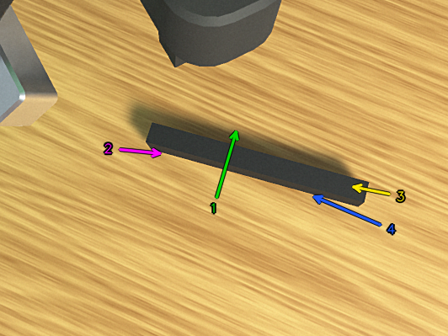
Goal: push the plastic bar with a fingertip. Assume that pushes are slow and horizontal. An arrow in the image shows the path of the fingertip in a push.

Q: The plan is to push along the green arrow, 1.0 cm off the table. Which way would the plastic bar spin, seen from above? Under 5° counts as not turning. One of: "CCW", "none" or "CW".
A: CW
